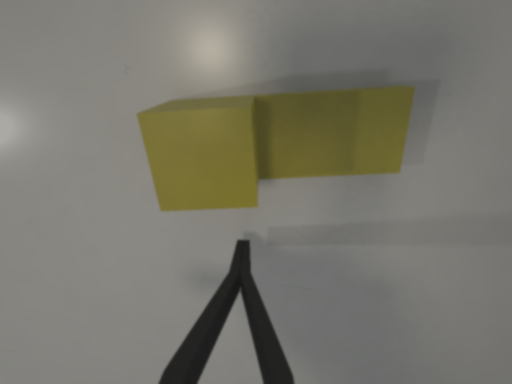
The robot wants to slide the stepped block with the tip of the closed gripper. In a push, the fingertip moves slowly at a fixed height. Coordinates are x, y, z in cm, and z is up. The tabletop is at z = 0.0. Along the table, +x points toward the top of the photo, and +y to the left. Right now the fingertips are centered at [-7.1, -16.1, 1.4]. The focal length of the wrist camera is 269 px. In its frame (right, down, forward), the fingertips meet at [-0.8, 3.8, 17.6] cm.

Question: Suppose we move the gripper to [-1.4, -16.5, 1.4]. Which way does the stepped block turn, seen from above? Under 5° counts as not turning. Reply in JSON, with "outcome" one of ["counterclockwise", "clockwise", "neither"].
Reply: {"outcome": "neither"}

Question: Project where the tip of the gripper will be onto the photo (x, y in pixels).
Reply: [247, 168]

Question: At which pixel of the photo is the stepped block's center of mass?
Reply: [247, 144]

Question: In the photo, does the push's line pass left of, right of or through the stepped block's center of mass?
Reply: Through it
